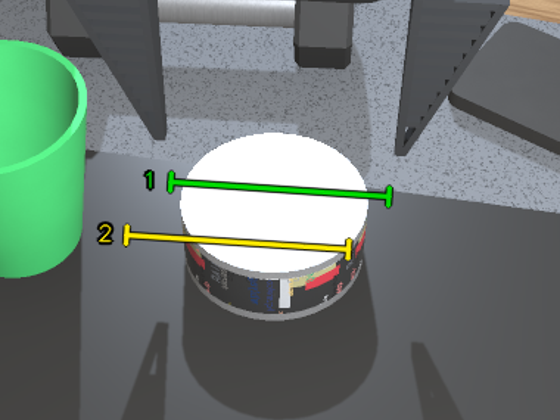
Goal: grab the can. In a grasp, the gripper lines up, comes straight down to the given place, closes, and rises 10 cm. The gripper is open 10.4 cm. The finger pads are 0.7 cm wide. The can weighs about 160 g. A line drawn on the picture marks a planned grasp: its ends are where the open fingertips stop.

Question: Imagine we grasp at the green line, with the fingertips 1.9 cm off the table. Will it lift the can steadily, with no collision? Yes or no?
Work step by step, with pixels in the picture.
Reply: Open fingertips: (170, 182) and (388, 196)
Way in: clear.
The fingers overlap it by 1.6 cm from their tips.
Width at the pads: 7.7 cm
Once gripped, the pads press on it about 25° from head-on.
Weight: about 160 g
Center of mass: (273, 224), 2.1 cm horizontally from the middle of where it's gripped
The pads can hold that.
Answer: Yes
